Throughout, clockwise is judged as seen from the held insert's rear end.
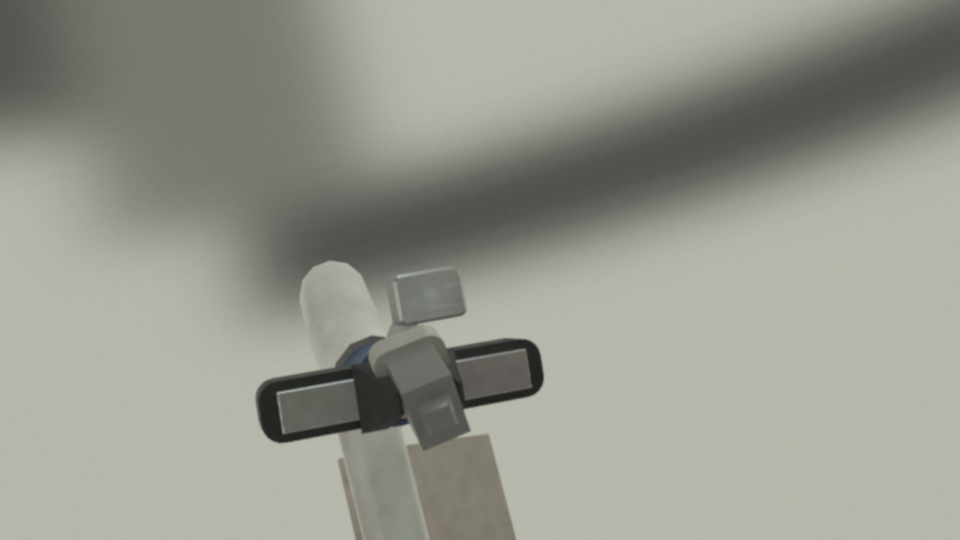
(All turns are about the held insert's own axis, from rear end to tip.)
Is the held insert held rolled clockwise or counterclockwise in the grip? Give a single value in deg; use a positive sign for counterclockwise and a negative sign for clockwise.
-13.6

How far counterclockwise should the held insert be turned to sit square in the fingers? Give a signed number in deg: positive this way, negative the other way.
13.6
